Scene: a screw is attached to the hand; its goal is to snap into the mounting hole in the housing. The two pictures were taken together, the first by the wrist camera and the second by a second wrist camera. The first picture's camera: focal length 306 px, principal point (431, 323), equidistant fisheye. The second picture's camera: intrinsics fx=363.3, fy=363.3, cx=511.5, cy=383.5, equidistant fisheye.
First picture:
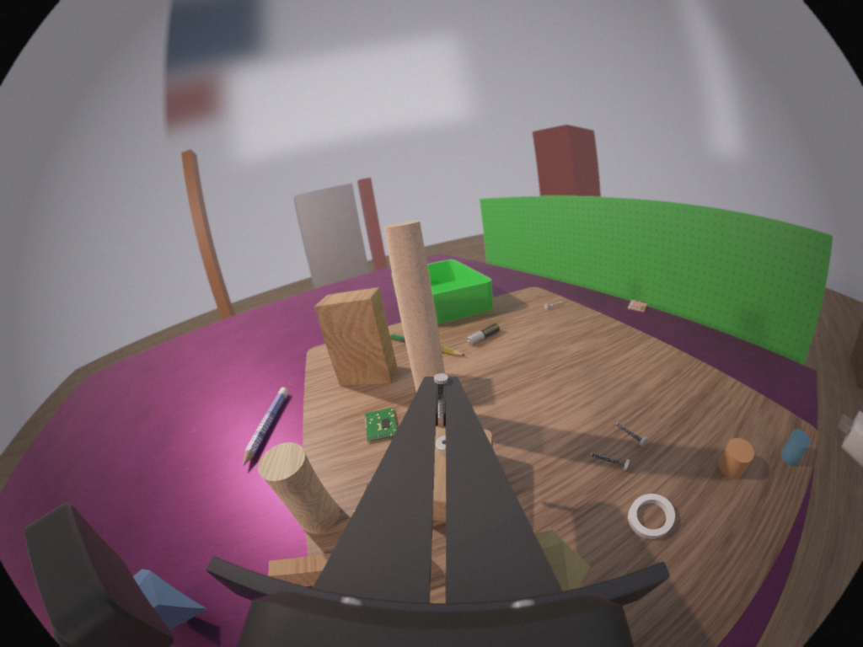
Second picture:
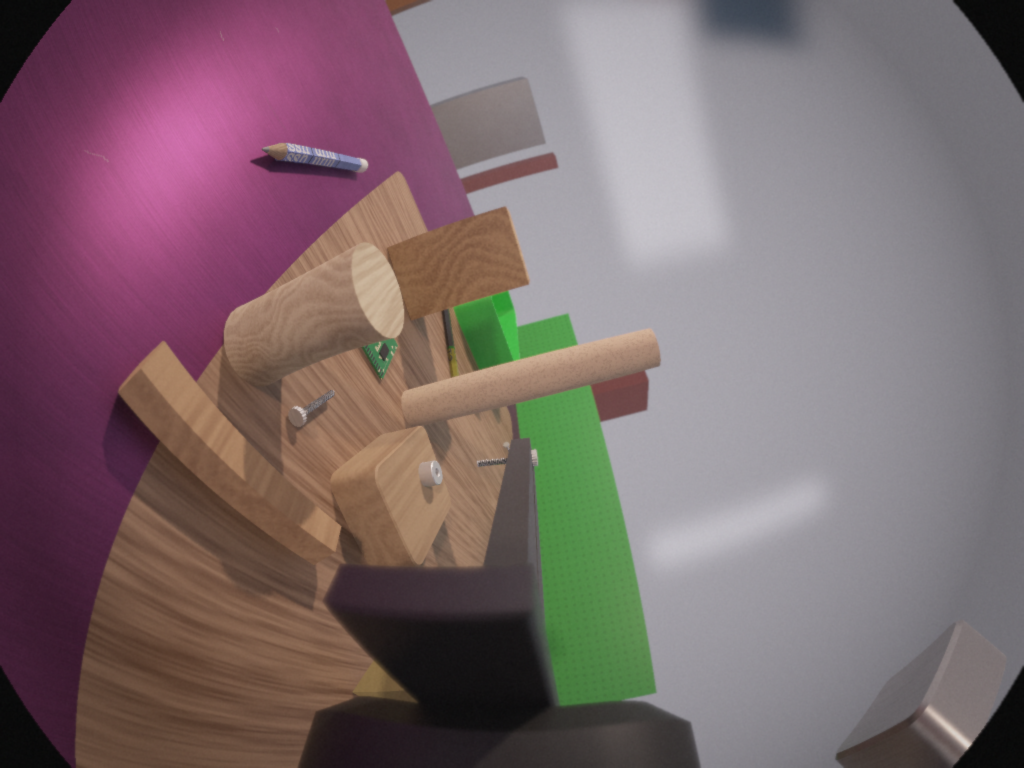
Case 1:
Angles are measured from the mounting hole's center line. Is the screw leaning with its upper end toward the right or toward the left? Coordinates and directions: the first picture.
Its upper end is leaning toward the right.
